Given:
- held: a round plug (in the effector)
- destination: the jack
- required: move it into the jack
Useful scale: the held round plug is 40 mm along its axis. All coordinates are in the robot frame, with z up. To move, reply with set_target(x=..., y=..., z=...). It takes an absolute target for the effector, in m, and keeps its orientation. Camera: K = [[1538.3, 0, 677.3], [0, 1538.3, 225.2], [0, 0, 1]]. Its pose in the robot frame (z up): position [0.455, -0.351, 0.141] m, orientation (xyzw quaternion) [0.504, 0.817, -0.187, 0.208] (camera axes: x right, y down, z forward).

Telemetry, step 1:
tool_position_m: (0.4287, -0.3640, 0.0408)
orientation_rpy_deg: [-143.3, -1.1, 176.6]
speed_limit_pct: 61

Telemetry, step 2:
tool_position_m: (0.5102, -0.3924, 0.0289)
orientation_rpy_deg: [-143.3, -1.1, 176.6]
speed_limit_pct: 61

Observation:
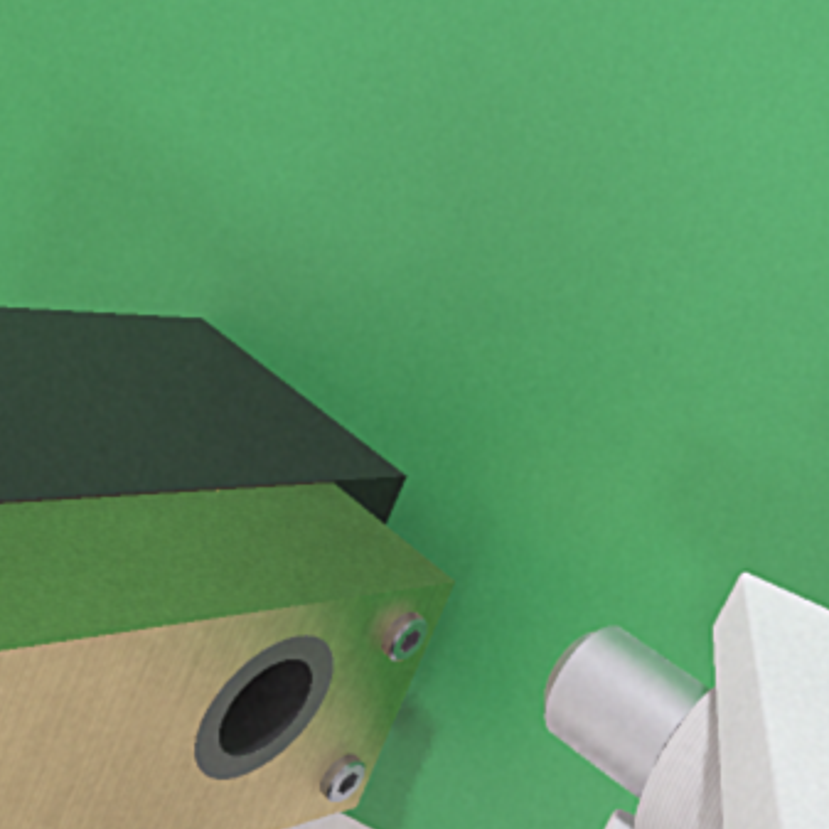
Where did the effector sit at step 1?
(0.4287, -0.3640, 0.0408)
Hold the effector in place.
set_target(x=0.5102, y=-0.3924, z=0.0289)
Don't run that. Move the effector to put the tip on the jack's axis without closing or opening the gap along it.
set_target(x=0.5332, y=-0.3924, z=0.0292)
